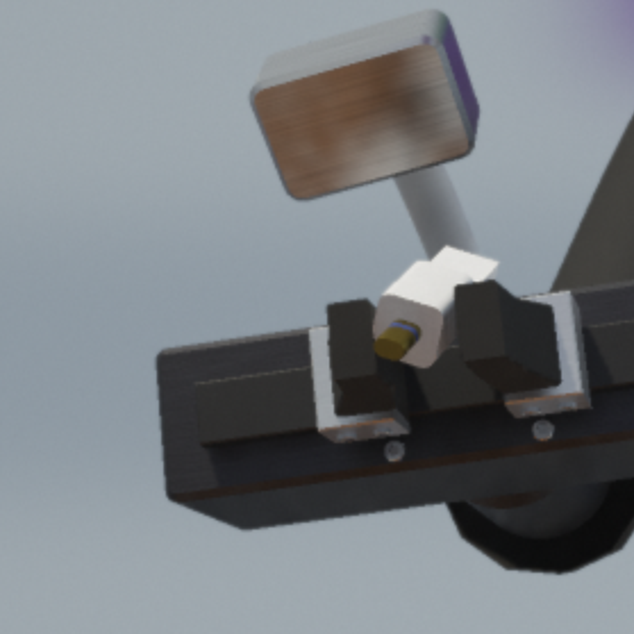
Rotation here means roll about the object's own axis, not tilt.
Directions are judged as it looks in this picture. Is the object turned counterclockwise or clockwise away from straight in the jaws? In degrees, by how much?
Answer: clockwise, 23°
